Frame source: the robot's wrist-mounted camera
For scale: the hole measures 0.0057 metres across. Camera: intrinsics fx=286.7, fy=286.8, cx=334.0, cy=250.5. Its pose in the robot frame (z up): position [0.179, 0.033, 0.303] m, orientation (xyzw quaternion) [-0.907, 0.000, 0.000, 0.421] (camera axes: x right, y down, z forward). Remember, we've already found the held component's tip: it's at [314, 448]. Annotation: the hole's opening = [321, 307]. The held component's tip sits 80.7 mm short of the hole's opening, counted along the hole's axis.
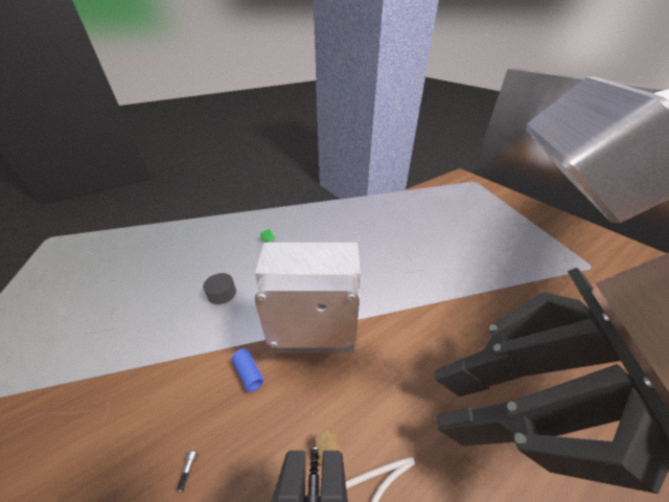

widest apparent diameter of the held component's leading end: 11 px
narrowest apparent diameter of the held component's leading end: 1 px
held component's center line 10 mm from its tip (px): [313, 476]
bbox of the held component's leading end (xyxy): [309, 447, 320, 448]
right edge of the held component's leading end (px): [320, 448]
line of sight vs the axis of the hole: 51°
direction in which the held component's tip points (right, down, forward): [0.00, -0.78, 0.62]
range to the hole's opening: 19.6 cm
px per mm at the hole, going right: 1.5
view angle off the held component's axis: 86°
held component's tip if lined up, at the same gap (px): [314, 449]
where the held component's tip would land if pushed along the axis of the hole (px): [321, 306]
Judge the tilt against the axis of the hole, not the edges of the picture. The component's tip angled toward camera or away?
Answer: toward
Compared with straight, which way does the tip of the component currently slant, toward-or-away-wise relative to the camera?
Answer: Toward the camera
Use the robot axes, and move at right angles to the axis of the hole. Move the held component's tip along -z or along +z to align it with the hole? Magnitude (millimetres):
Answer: 1.3 mm -z
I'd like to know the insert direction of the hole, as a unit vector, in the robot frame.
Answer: [0.00, 1.00, 0.00]
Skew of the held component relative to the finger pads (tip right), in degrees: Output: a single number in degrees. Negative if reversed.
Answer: 0
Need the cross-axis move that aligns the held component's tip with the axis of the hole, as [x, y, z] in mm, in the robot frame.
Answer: [0.0, 0.0, -1.3]
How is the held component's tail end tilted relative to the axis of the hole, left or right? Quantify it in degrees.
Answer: 1° right
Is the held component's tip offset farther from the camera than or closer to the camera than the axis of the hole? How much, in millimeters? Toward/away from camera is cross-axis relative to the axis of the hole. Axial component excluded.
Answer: 1.3 mm closer
